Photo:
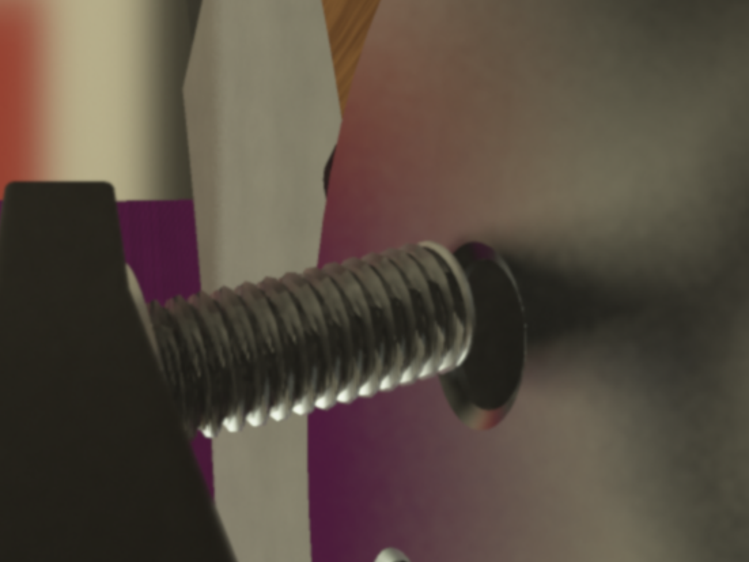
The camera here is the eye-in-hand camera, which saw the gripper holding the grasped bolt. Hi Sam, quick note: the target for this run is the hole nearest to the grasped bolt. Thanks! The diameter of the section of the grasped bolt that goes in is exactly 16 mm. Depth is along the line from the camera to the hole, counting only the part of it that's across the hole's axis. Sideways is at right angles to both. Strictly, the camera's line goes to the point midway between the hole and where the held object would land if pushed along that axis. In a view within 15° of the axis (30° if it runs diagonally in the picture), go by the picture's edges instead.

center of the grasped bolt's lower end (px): (439, 304)
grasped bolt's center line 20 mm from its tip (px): (284, 346)
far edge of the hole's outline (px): (440, 339)
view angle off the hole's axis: 60°
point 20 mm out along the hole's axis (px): (305, 355)
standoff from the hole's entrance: 1 mm
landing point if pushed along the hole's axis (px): (449, 303)
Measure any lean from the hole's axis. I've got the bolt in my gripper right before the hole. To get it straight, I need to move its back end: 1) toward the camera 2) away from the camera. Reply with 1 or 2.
2
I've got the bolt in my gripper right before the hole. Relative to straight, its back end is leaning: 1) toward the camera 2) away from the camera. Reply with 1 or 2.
1
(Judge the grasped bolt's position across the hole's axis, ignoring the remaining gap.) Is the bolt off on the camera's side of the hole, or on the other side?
the other side
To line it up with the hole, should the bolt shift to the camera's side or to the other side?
the camera's side
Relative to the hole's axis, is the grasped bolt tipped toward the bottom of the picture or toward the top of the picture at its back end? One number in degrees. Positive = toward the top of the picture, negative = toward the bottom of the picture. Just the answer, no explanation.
-9
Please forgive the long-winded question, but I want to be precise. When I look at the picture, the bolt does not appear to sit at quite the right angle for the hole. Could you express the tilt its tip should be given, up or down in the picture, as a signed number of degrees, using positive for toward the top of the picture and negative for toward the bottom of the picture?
-9°
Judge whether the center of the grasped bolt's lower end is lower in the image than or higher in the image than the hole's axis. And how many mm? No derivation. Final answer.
4 mm higher
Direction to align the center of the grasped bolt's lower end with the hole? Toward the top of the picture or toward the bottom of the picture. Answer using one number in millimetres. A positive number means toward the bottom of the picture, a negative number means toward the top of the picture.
4
